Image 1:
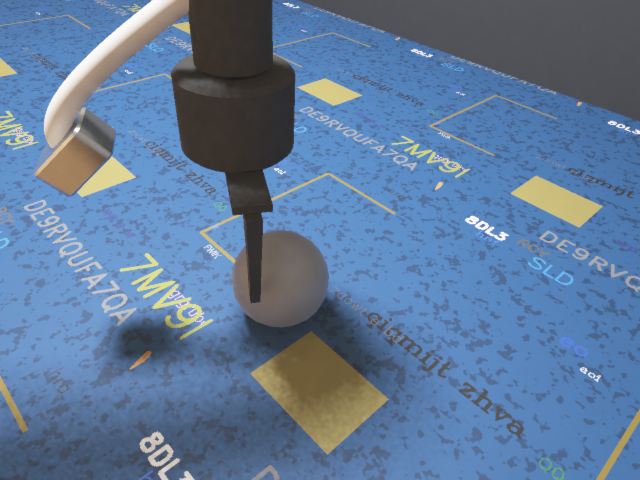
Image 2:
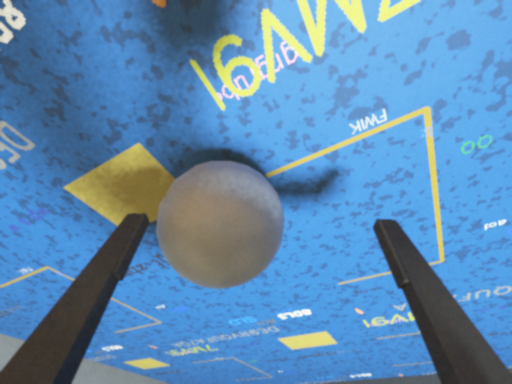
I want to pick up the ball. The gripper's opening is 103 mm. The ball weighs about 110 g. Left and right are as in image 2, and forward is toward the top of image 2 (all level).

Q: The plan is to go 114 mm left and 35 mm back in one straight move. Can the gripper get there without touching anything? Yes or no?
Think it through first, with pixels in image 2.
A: Path of the gripper's tip: (260, 219) to (56, 256)
Height above the table: 53 mm to 53 mm
After 46 mm, a finger hits the ball at (274, 243).
Answer: No
